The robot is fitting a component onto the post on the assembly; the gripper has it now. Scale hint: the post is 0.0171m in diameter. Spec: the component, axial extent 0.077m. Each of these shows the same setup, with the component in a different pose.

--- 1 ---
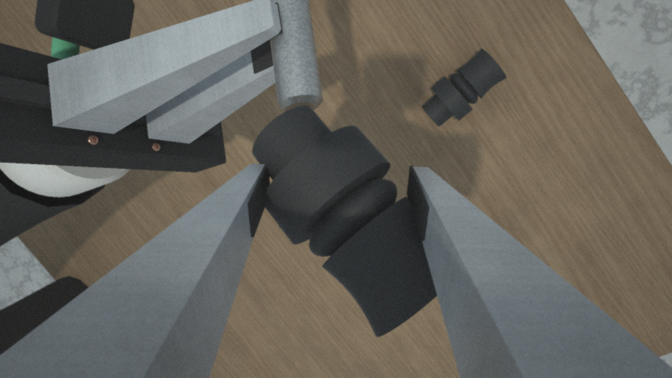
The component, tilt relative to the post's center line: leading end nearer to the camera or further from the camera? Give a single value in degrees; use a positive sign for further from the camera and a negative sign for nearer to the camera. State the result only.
12.2

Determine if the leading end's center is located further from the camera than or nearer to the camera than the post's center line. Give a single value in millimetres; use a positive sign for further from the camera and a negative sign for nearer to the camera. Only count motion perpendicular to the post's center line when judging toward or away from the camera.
0.0

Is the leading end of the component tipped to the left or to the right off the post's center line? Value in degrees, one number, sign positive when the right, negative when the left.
-29.8

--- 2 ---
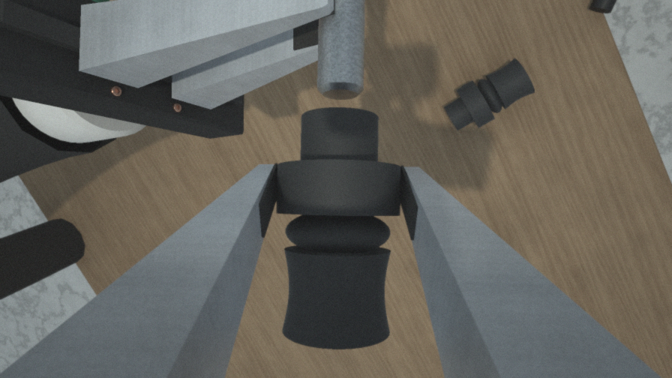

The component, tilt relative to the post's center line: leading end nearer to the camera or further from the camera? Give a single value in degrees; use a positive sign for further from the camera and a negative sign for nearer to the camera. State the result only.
0.0

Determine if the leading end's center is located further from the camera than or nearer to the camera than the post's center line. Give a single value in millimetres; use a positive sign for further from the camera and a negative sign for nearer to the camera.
0.0

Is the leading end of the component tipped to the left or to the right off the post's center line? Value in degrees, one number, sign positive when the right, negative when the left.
0.0
